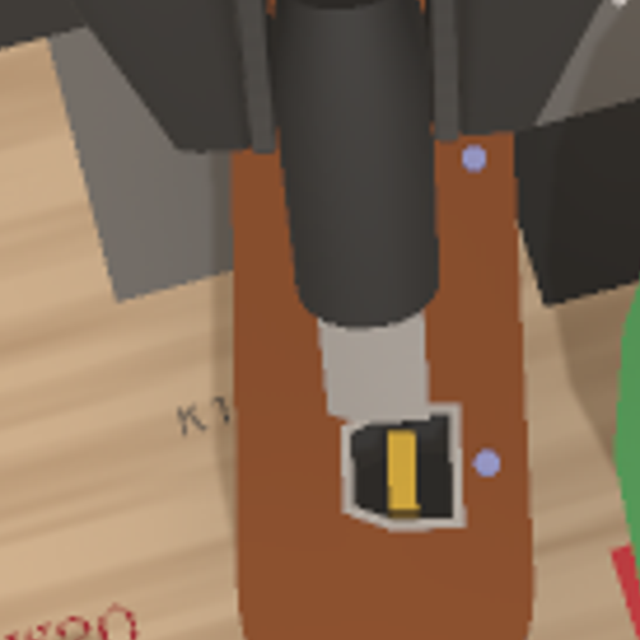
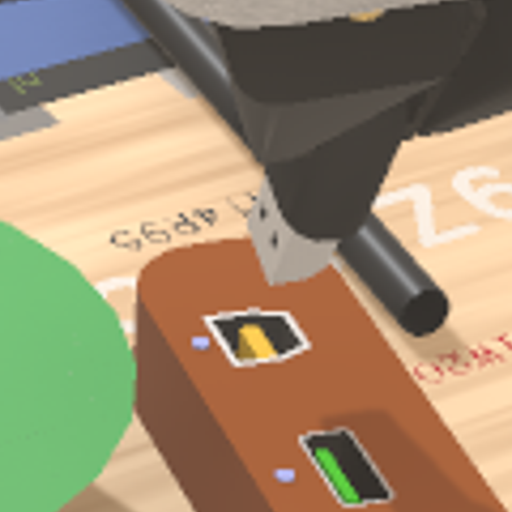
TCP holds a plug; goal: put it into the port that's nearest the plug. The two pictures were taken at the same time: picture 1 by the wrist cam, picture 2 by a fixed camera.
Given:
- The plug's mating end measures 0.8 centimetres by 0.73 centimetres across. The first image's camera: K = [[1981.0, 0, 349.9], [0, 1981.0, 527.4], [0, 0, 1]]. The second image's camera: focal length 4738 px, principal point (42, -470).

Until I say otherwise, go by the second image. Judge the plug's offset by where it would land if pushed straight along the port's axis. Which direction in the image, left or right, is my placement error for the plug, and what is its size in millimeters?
Right, 2.6 mm
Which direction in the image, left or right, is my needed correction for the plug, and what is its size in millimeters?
Left, 2.6 mm
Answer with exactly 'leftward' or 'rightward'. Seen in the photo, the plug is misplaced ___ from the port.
rightward
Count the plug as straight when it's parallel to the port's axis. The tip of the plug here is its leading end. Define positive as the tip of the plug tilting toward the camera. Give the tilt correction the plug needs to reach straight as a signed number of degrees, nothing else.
25.1
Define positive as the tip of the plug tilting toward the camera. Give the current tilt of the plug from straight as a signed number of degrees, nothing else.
-25.1
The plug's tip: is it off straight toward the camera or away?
Away, by 25.1°.
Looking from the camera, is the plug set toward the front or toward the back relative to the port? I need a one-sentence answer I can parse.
It is set toward the front.
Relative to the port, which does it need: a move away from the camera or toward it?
away
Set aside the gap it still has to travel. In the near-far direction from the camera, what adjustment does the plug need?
Move it farther from the camera.
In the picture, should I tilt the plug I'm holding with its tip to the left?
No
